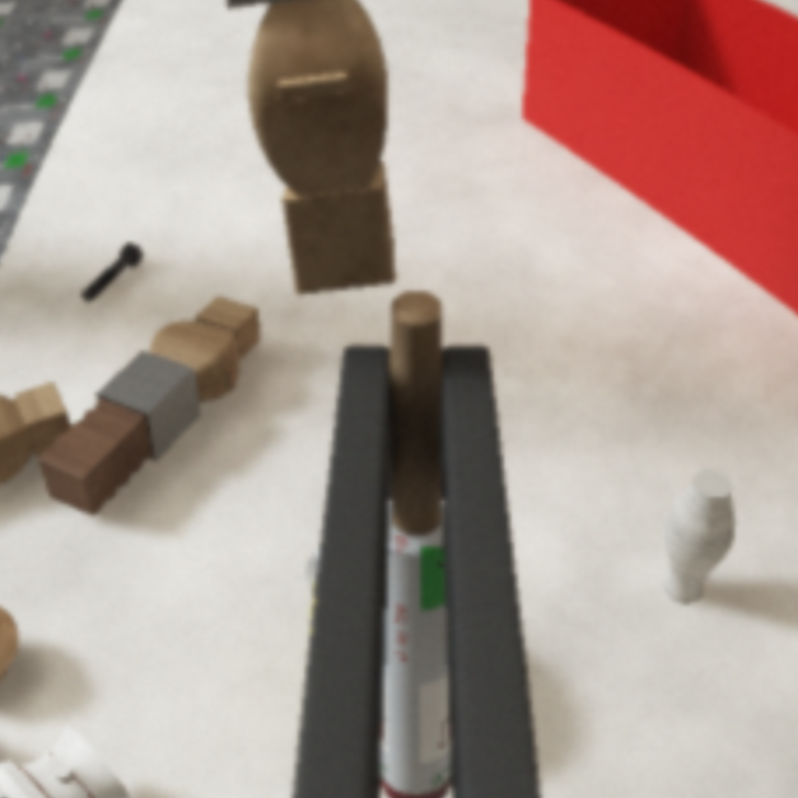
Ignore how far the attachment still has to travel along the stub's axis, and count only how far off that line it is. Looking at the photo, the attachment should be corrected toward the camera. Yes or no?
Yes

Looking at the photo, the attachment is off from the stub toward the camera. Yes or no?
No

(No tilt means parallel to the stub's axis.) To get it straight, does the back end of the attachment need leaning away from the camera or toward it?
Toward the camera

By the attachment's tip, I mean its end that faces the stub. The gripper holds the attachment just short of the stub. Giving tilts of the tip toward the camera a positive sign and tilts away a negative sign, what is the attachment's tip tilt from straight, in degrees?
+3.1°

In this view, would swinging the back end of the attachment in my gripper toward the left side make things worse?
Yes

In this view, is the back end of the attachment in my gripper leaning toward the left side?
Yes

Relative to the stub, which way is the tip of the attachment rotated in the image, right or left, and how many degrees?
Right, 6.2 degrees

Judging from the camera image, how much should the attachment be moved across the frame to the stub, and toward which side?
10.0 mm toward the right

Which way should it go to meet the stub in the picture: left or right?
Right
